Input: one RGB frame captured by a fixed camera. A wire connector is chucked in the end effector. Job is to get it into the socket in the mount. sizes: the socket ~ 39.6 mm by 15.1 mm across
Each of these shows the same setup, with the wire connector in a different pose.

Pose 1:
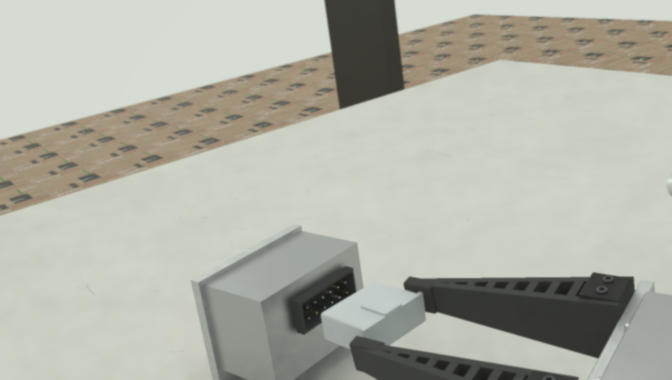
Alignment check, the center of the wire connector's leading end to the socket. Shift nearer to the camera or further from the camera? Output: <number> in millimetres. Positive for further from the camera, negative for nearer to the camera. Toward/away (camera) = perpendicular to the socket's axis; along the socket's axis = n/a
8.2
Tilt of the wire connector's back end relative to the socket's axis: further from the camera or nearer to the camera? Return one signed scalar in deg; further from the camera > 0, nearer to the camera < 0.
-4
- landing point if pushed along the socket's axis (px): (319, 300)
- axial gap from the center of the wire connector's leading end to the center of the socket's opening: 21.0 mm

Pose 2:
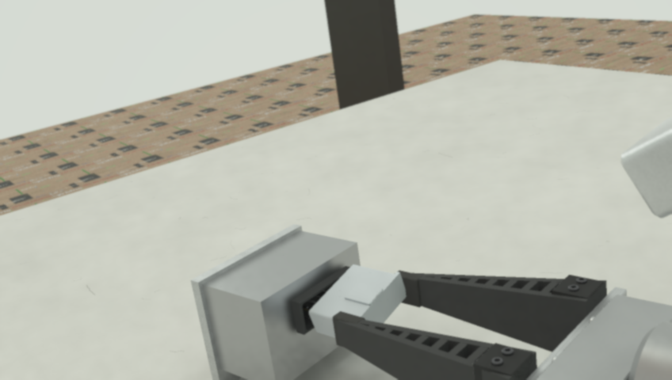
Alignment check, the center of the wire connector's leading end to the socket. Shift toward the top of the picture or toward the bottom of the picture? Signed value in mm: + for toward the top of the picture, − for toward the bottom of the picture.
-2.2
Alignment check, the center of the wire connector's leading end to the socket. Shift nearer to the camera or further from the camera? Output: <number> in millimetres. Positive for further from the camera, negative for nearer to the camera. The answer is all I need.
-0.6
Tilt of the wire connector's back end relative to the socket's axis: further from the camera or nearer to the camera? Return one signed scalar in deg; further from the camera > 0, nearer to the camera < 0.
0
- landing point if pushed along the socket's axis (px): (331, 296)
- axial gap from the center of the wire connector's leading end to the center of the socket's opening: 2.6 mm

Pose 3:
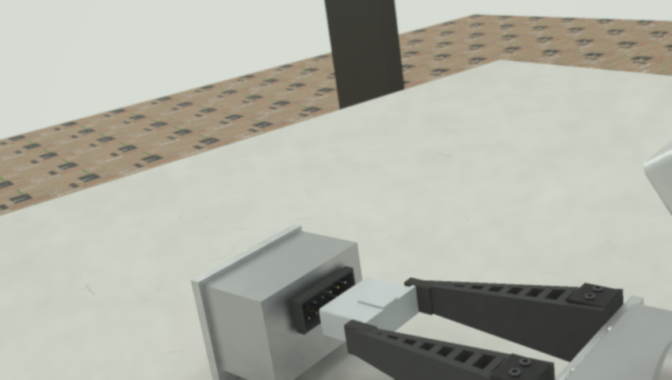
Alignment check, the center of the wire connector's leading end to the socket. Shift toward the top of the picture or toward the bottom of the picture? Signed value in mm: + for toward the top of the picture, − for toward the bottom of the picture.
0.0
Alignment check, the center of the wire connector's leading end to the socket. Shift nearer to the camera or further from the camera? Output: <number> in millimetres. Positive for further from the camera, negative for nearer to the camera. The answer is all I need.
0.0
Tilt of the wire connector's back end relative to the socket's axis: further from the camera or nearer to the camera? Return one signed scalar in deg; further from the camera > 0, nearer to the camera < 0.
0
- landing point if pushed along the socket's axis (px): (329, 300)
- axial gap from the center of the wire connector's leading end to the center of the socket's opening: 10.8 mm

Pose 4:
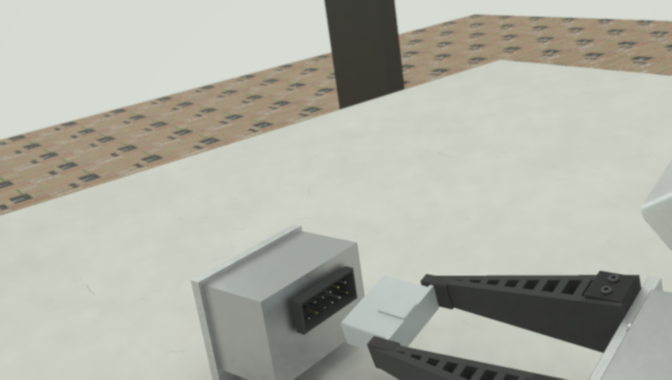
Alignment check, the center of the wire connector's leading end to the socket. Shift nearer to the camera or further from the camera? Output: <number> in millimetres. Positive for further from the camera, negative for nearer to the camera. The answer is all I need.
-8.0
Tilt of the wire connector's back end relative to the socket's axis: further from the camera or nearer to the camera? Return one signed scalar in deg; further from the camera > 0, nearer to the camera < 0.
2
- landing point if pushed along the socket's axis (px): (339, 301)
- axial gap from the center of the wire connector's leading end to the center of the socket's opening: 17.6 mm

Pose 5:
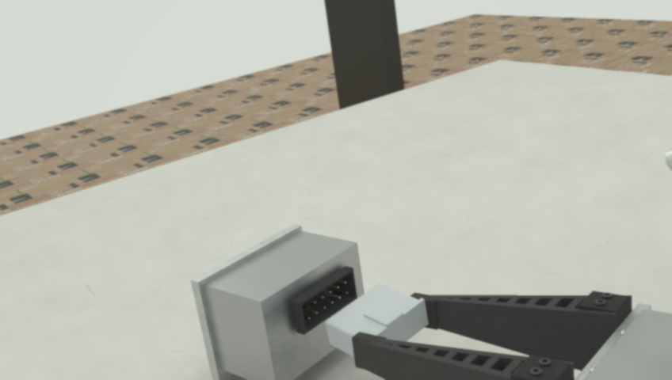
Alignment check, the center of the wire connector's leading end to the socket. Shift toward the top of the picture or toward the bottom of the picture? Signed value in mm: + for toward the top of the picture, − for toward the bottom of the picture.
2.7
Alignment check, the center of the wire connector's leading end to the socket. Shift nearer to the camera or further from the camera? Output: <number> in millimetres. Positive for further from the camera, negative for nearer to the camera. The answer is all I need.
-2.0
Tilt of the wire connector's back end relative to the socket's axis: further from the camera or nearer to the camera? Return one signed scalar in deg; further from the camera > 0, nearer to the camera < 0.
-4
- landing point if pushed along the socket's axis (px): (330, 306)
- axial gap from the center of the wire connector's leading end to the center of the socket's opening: 16.4 mm

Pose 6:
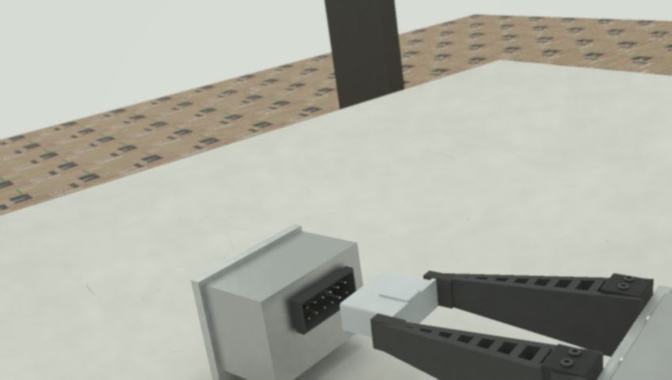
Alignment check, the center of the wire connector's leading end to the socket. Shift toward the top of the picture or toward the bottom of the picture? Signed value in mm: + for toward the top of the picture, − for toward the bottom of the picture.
-4.9
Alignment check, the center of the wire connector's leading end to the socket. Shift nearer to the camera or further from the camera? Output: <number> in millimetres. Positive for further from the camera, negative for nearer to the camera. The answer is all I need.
4.6
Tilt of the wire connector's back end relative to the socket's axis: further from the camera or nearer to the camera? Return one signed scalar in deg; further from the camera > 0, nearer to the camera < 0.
5
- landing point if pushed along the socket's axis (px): (326, 289)
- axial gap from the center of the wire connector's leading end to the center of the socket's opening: 24.1 mm

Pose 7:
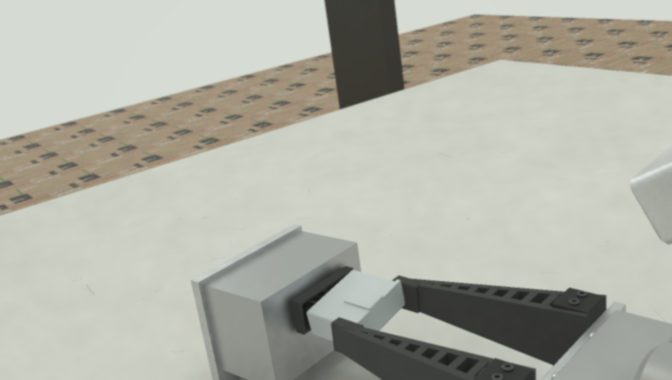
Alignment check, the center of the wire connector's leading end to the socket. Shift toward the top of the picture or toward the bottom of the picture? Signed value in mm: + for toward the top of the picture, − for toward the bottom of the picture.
-0.2
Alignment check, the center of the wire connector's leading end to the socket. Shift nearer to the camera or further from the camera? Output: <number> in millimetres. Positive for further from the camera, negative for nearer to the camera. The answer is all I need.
0.1
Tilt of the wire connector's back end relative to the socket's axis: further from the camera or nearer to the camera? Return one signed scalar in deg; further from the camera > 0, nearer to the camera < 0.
2
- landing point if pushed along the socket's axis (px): (329, 300)
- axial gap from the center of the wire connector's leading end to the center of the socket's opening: 2.4 mm

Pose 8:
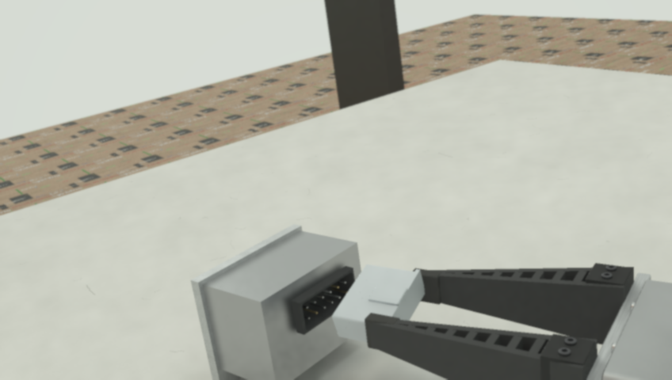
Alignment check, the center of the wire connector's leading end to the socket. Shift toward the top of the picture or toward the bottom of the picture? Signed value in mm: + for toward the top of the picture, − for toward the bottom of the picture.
-3.5
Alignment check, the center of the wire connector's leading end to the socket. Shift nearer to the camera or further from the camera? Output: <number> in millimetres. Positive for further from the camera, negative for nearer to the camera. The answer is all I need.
2.6
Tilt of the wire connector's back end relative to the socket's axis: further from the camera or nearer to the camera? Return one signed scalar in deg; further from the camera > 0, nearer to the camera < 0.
9
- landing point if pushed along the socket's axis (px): (328, 293)
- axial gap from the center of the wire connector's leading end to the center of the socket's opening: 16.2 mm
